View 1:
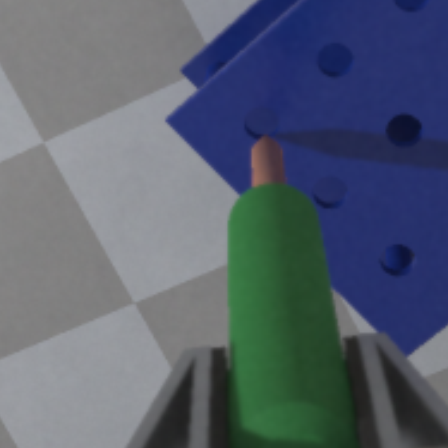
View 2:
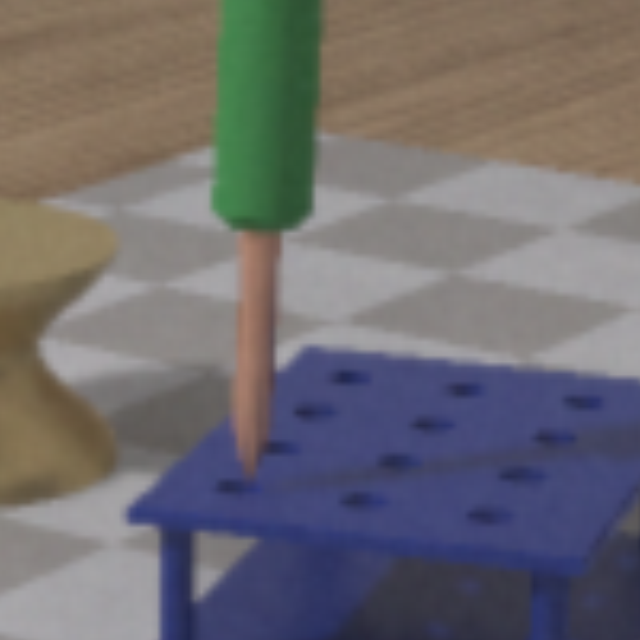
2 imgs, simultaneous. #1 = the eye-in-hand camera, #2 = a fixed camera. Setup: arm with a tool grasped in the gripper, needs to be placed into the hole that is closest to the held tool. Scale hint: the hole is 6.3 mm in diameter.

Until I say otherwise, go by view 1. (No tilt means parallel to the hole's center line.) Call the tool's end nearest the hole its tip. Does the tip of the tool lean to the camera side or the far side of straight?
It leans to the far side, by 4.6°.
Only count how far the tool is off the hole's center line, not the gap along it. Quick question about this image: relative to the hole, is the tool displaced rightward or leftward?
It's displaced rightward.
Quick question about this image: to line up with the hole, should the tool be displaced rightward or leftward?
It should be displaced leftward.
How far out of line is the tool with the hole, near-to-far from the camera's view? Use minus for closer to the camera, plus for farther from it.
+2 mm
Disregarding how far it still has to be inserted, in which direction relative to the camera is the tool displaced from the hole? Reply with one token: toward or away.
away
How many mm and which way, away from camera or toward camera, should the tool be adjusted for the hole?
2 mm toward the camera.
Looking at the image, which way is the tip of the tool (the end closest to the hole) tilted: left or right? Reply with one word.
left
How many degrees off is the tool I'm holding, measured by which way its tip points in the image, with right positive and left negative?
-4.0°
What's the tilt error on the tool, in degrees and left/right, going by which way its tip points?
4.0° left
